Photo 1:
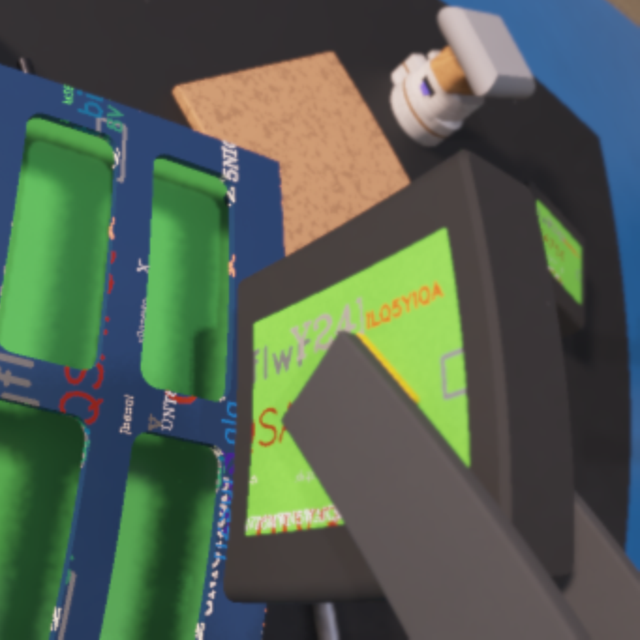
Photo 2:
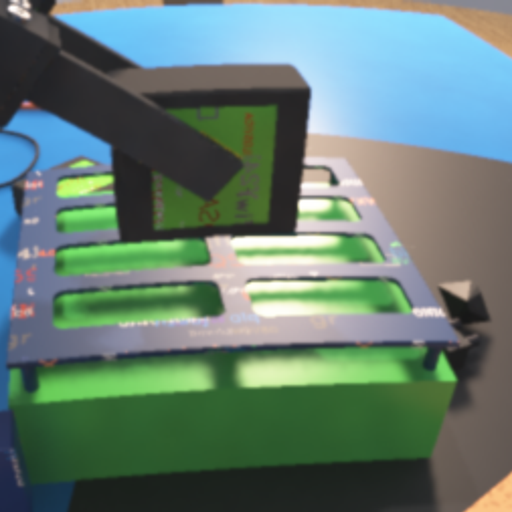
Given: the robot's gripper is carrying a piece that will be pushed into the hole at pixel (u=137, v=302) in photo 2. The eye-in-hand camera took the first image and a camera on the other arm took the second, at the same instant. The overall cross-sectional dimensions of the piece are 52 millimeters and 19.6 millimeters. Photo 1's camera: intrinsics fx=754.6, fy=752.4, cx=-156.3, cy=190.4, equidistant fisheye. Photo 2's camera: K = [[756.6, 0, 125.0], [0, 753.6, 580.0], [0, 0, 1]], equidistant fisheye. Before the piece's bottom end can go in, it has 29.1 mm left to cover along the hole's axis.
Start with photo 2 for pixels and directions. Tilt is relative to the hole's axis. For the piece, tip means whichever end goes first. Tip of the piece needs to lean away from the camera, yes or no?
No
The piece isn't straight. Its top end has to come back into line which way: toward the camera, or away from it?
away
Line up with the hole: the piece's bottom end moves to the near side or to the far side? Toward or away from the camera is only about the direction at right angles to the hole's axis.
Near side
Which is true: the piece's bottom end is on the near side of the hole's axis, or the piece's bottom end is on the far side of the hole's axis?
Far side
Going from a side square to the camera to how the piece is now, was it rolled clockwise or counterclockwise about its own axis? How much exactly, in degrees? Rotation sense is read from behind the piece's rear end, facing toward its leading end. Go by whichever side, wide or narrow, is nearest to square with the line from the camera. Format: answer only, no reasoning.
Counterclockwise, 10°
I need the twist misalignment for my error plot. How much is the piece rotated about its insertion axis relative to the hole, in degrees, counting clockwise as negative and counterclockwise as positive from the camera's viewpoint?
2°
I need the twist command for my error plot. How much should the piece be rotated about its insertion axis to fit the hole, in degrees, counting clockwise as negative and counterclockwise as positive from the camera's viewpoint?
-2°
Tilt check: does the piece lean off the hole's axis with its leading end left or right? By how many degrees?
0°
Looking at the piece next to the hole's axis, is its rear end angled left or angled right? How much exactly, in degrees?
0°
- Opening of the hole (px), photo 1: [163, 577]
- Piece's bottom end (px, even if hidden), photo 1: [275, 440]
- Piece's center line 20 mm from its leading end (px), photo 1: [369, 414]
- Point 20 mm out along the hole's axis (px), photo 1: [226, 575]
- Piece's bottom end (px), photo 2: [205, 221]
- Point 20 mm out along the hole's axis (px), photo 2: [134, 249]
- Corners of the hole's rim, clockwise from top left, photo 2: [53, 291], [217, 279], [227, 316], [52, 329]
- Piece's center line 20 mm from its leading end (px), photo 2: [206, 164]
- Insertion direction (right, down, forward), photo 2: [0.06, 0.56, 0.83]
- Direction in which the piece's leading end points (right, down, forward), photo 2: [0.05, 0.49, 0.87]
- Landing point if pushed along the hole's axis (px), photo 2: [204, 299]
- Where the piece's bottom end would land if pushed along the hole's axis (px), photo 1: [181, 467]
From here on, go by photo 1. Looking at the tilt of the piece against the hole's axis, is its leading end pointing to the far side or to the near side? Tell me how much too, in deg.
Near side, 5°
